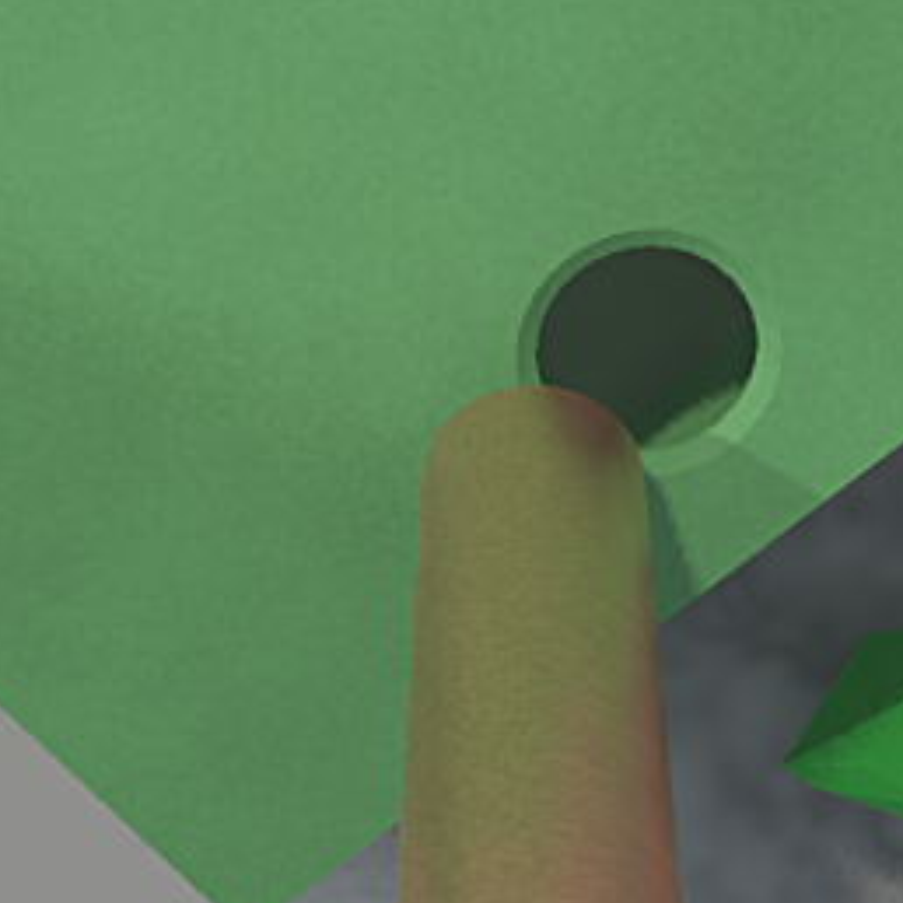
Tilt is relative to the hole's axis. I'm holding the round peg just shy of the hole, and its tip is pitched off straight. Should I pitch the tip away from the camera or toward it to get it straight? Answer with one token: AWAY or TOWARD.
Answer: AWAY
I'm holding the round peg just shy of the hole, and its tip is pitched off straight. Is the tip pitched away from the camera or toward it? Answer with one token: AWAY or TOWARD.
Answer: TOWARD
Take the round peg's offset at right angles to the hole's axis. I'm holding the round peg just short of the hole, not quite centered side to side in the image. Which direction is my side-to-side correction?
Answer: Rightward.
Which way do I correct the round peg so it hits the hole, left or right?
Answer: right
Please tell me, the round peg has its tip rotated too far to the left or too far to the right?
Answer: Too far to the right.
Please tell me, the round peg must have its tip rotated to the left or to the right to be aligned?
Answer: To the left.
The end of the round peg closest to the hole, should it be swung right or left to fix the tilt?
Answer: It should be swung left.
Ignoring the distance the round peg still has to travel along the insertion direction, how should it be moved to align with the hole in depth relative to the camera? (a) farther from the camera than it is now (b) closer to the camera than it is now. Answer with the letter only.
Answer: b
